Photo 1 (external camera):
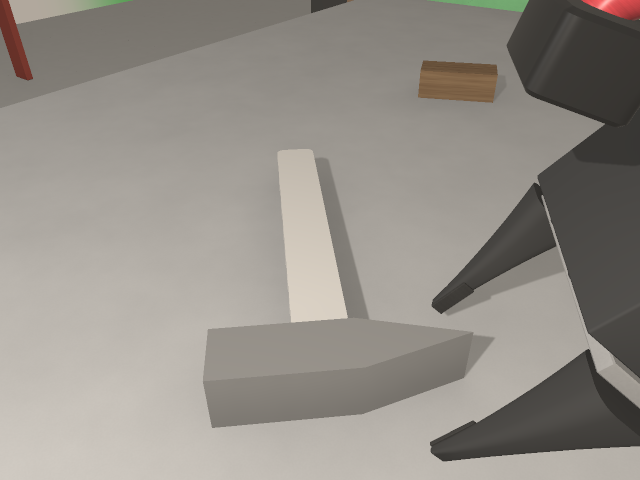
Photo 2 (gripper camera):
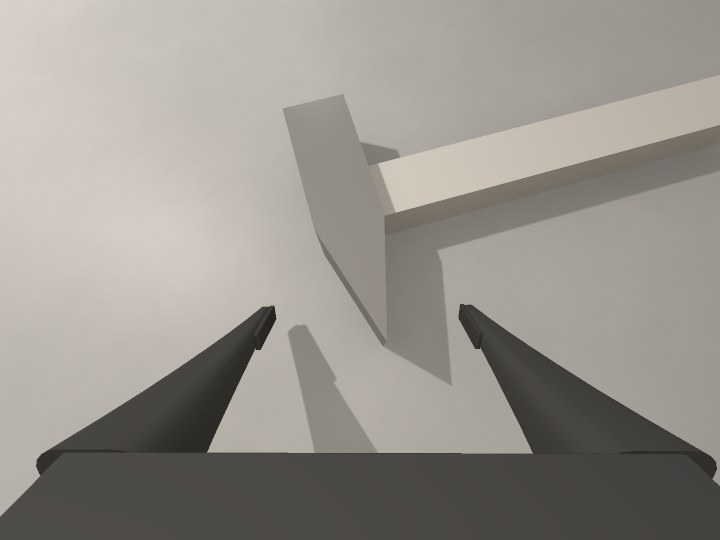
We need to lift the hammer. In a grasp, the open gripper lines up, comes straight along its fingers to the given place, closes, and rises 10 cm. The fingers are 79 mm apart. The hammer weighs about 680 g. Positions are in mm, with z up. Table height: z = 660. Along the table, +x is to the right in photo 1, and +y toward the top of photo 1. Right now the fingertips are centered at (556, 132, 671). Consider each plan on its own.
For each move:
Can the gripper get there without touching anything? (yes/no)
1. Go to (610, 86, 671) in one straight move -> yes
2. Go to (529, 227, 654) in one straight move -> no
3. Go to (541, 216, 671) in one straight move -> no
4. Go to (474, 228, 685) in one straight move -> no
